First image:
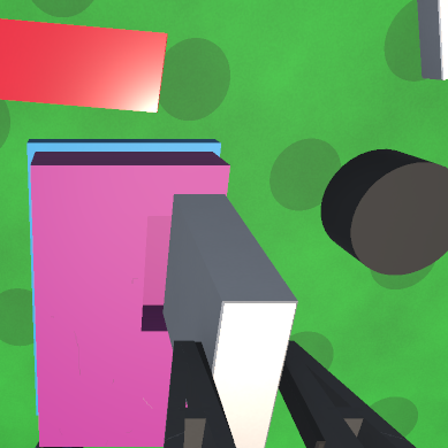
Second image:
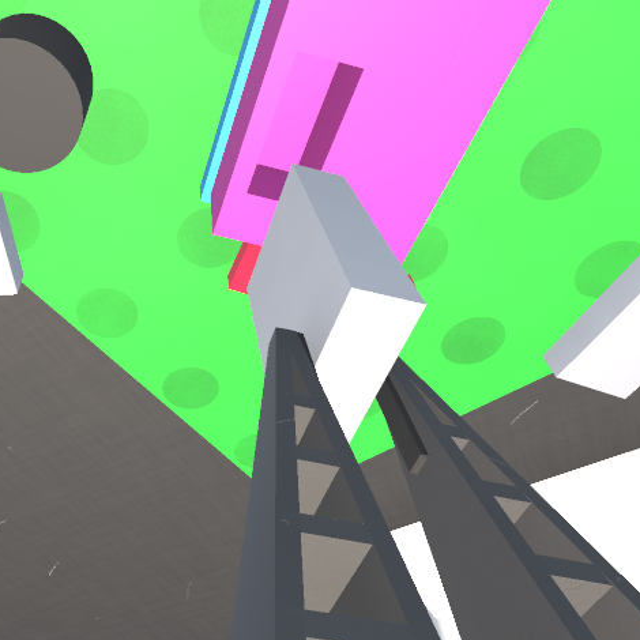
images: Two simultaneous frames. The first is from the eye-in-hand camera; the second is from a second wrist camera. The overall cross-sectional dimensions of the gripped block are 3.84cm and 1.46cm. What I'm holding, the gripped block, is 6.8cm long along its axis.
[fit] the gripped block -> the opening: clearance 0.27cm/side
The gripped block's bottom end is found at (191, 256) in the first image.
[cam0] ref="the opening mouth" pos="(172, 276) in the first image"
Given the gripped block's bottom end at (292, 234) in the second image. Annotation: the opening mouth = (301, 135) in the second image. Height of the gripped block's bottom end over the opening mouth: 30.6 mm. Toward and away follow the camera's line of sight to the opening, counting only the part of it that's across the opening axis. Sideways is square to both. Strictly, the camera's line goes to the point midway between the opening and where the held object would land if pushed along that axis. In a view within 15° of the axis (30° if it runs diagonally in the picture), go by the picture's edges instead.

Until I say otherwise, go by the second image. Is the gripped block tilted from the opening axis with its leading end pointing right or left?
left
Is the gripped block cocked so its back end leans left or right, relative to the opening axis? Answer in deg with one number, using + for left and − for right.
-3
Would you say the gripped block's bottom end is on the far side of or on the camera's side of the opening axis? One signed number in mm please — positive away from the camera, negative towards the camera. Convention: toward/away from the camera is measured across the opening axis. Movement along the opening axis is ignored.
13.7
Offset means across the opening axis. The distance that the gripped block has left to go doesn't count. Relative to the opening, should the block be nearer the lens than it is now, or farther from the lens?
Nearer
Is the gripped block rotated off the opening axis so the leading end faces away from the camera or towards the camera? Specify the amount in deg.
away, 4°
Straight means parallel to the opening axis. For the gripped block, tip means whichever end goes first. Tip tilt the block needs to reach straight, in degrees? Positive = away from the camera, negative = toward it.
-4°
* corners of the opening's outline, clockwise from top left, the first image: (147, 215), (206, 215), (194, 331), (141, 331)
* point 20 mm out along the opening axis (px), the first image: (180, 296)
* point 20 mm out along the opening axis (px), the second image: (311, 162)
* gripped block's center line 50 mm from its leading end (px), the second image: (328, 330)
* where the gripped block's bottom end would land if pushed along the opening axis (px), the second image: (280, 187)
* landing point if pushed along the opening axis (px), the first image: (176, 229)
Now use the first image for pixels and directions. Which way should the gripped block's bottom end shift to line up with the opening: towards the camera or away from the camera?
away
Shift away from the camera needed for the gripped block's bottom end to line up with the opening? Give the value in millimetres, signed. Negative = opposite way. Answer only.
15.0
